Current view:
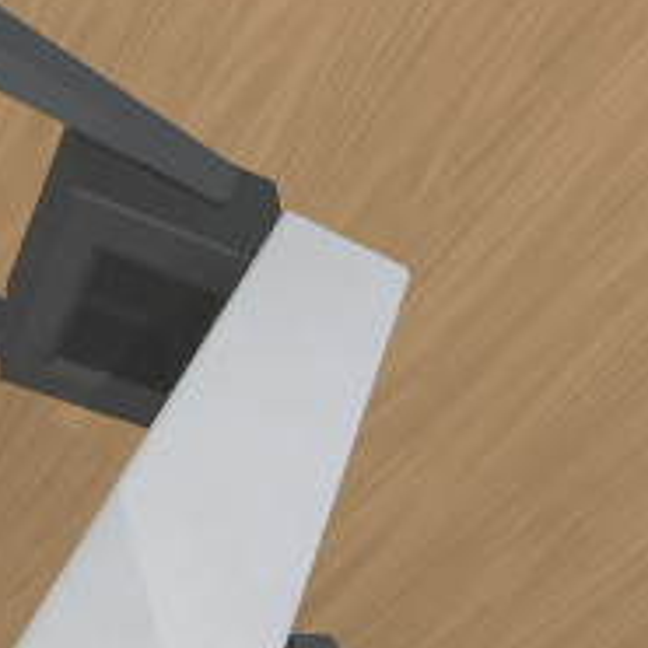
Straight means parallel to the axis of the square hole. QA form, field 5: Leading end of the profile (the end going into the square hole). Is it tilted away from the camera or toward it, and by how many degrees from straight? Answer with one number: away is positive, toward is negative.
12°
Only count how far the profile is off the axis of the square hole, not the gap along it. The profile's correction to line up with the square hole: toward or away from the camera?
Away
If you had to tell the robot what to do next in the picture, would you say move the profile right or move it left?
I'd say move it left.
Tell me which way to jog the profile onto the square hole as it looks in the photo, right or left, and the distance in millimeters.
Left, 27.9 millimeters
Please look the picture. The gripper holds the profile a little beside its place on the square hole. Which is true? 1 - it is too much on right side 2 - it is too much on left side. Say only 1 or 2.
1
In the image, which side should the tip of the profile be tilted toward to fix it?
Left
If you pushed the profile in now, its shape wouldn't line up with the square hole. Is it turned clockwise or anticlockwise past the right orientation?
It's turned anticlockwise past it.
